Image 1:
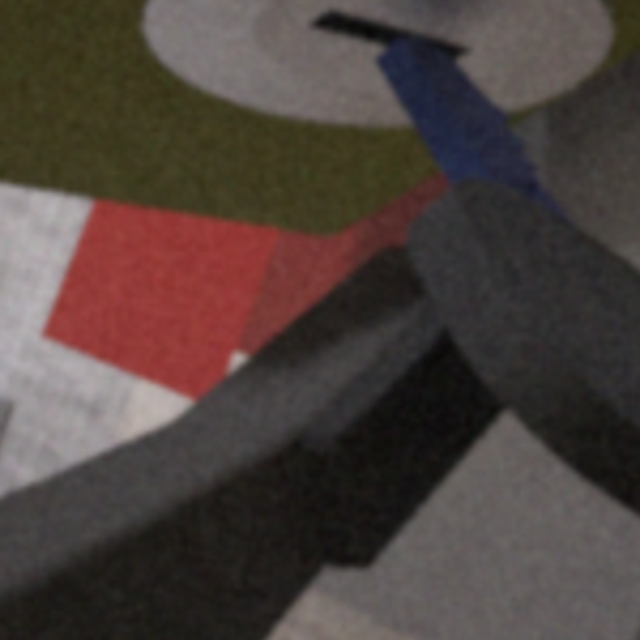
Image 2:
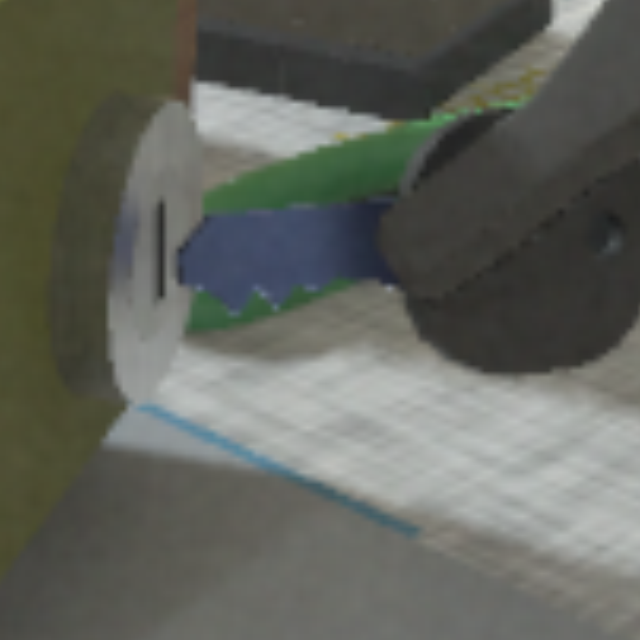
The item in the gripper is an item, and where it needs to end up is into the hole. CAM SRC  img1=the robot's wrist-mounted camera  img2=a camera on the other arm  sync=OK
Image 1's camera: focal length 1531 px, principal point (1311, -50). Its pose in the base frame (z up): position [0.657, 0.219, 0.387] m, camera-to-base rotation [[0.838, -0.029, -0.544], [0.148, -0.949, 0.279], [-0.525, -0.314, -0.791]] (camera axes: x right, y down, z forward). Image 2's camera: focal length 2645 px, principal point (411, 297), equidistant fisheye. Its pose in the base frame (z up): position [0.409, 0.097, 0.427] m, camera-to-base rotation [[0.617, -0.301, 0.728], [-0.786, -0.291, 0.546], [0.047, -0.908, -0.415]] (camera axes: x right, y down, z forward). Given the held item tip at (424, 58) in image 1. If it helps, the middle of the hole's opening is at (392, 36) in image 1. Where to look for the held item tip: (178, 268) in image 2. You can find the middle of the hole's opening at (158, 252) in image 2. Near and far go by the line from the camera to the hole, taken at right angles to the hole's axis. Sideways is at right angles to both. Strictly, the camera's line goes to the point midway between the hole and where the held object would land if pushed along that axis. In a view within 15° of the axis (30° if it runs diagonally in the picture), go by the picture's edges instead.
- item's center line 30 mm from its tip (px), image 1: (614, 348)
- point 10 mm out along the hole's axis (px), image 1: (381, 182)
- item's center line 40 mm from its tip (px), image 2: (612, 232)
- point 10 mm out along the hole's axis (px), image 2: (275, 268)
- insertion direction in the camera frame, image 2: [-0.97, -0.14, 0.19]
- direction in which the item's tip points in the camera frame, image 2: [-0.93, 0.08, -0.37]
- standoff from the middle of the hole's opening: 1.5 mm
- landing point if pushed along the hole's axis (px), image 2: (161, 266)
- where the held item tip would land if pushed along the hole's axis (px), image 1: (425, 38)
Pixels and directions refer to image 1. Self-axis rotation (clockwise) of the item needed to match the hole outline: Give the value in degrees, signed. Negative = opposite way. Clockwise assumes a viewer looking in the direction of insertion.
-19
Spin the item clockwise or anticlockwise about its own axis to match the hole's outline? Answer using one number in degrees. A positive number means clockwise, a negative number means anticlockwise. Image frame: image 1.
-19
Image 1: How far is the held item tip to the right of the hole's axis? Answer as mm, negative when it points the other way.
1.8
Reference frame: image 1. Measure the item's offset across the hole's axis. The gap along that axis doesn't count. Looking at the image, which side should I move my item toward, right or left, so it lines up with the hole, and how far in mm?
Left, 1.8 mm
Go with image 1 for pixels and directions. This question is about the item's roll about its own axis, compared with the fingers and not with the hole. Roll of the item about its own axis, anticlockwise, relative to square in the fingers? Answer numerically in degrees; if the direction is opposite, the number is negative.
24
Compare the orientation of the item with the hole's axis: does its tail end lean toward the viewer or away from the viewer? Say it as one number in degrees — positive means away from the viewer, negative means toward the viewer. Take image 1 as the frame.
-30
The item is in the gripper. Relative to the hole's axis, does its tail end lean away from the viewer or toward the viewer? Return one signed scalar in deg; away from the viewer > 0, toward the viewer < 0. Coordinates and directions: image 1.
-30
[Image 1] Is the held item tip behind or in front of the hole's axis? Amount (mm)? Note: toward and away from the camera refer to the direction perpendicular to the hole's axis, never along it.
behind, 0.1 mm
